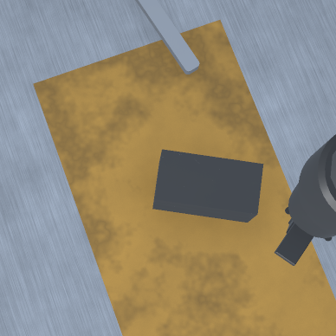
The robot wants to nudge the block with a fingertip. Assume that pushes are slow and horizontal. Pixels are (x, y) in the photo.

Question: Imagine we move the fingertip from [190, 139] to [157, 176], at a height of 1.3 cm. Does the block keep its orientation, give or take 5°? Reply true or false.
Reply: false
